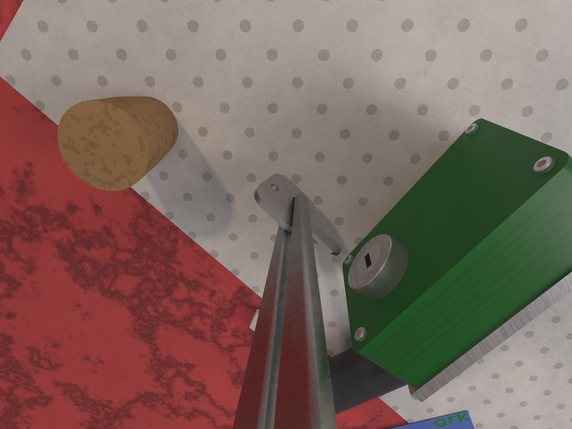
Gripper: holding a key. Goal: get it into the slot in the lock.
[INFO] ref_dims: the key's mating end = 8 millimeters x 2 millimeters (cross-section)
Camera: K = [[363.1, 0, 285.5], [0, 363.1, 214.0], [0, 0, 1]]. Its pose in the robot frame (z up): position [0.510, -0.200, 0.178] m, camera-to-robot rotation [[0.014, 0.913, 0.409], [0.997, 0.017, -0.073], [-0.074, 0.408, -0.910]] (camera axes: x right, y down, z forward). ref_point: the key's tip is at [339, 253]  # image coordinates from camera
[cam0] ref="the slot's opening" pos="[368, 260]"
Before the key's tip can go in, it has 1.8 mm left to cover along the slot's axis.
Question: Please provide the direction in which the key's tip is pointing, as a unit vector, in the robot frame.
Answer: [0.63, 0.73, 0.26]

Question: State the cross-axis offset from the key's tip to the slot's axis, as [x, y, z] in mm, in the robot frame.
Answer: [-10.4, 7.6, 21.0]

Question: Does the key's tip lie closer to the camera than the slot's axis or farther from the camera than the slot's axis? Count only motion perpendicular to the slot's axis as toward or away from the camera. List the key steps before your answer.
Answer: Tip at [339, 253], slot at [368, 260]
Gap along the axis ≈ 1.8 mm
Pushed straight in, it lands at [342, 255]
Its miss has a component of 23.8 px farther from the camera
Scale that way ≈ 0.98 px/mm
Offset = 23.8 / 0.98 = 24.3 mm
Final answer: Farther

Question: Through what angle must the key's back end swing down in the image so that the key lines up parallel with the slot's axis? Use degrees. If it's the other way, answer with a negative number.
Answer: 10

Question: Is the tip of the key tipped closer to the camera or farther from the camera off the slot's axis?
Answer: Closer

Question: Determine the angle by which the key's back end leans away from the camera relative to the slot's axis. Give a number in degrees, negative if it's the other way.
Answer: 12

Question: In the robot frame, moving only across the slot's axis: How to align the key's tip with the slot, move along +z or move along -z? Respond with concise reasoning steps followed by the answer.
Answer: Move down in the image ≈ -4.1 mm, along [0.75, -0.55, 0.37]
Move farther from the camera ≈ -24.3 mm, along [0.30, -0.22, -0.93]
z: -4.1 × 0.37 + -24.3 × -0.93 = 21.1 mm
Final answer: +z

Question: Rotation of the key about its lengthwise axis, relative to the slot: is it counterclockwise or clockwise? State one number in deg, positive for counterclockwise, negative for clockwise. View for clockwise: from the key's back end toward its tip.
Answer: -16

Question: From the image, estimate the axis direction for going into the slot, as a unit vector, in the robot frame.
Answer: [0.59, 0.81, 0.00]

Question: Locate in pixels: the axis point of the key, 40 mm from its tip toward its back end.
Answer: [274, 190]

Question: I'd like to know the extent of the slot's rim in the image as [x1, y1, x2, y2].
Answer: [364, 252, 371, 268]

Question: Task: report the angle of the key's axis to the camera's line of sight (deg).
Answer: 81°

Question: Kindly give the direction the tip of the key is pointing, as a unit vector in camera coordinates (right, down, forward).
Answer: [0.72, 0.69, -0.03]
